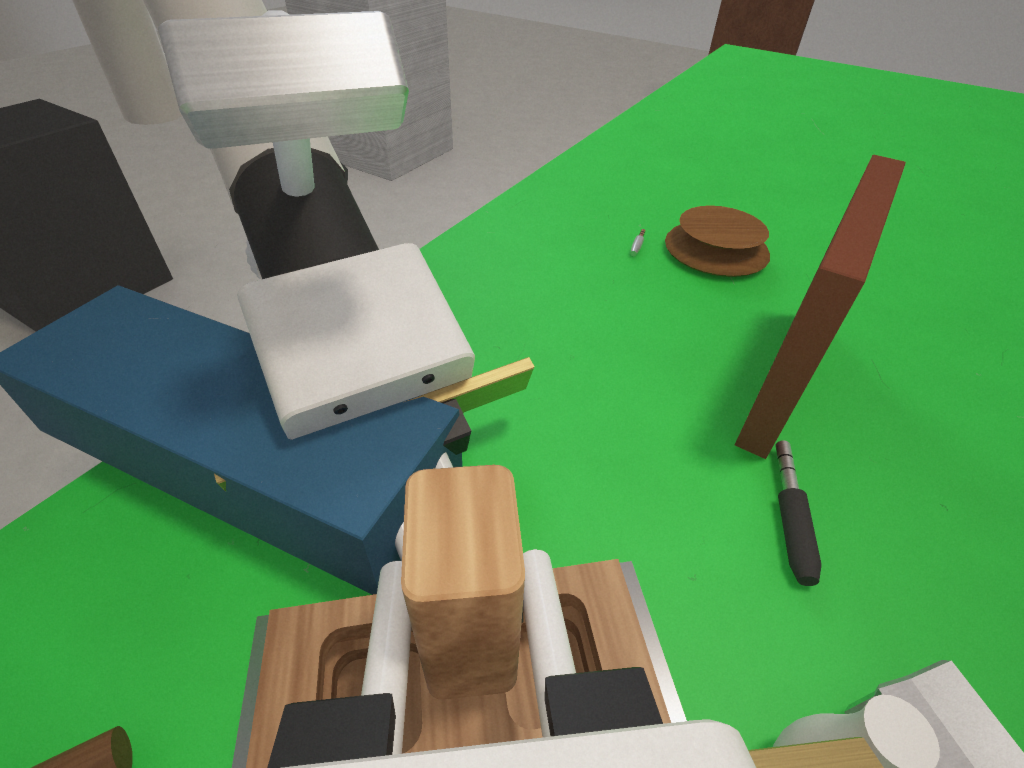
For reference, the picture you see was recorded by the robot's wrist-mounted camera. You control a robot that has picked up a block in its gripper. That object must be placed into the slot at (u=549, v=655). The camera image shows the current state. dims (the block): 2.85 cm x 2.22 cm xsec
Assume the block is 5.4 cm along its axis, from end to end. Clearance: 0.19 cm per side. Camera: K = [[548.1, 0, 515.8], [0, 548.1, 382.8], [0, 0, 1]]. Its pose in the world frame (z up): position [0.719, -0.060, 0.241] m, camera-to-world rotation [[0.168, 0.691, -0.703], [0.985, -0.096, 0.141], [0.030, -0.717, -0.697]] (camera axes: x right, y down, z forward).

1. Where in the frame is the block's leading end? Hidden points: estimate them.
(470, 637)
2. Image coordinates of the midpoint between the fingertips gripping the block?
(466, 566)
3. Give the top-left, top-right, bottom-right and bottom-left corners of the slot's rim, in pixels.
(493, 604), (581, 590), (614, 714), (511, 733)
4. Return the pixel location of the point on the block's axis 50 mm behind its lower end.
(462, 536)
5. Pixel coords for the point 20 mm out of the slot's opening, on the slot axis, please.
(555, 625)
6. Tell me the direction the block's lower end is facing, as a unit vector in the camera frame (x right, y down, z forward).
[-0.03, 0.72, 0.69]
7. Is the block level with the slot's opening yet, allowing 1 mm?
no
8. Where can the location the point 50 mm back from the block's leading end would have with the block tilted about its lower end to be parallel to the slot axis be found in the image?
(463, 537)
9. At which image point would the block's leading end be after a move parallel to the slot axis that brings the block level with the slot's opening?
(471, 647)
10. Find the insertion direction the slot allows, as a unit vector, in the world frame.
[0.00, 0.00, -1.00]
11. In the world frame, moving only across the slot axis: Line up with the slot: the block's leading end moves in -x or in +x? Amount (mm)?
+x, 5.5 mm
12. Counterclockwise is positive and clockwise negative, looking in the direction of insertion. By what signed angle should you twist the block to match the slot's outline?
+4°
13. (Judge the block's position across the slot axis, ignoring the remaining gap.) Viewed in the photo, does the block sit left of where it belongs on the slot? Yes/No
Yes
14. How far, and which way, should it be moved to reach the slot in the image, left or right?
21.1 mm right
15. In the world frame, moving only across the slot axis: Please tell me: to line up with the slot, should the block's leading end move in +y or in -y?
+y
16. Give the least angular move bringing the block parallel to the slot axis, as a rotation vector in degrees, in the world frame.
[0, 0, 0]
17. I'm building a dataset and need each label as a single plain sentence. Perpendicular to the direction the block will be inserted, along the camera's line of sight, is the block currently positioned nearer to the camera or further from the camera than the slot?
It is positioned further from the camera.
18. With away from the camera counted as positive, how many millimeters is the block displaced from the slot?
0.8 mm
